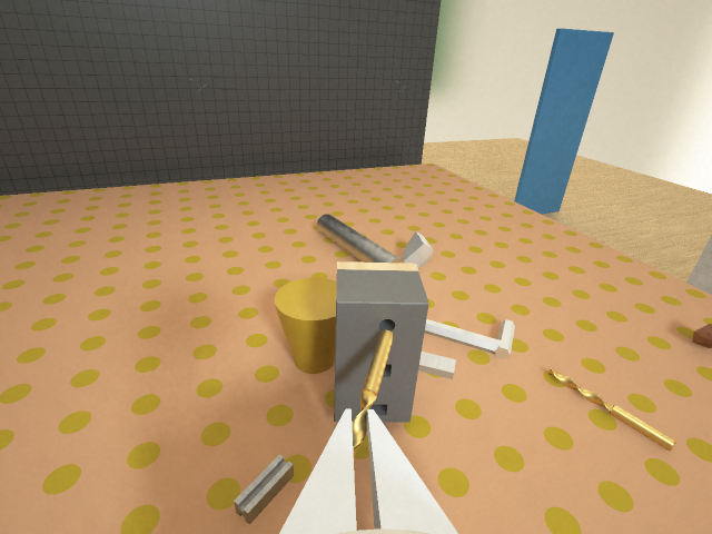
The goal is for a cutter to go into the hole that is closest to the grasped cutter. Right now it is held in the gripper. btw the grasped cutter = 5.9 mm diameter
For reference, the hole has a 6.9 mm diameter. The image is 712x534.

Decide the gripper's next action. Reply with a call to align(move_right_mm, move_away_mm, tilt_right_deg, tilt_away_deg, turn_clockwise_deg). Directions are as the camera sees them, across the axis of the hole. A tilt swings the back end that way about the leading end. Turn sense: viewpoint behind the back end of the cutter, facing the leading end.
align(0.3, -1.9, 20, -11, 0)
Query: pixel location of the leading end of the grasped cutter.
x=387, y=333
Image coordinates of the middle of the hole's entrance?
x=387, y=325
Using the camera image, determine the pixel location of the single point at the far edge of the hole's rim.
x=388, y=331
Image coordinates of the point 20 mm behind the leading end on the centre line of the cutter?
x=375, y=373
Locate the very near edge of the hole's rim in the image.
x=386, y=319
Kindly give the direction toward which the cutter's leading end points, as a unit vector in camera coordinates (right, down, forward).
[0.29, -0.66, 0.70]
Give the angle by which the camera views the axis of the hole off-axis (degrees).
38
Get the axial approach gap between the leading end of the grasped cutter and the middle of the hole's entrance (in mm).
2.9
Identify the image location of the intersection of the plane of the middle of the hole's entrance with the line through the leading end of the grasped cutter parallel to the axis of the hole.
x=386, y=329
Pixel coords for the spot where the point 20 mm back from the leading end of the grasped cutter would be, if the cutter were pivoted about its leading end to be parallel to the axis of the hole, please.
x=392, y=367
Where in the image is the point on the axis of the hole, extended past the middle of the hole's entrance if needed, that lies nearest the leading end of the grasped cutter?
x=387, y=329
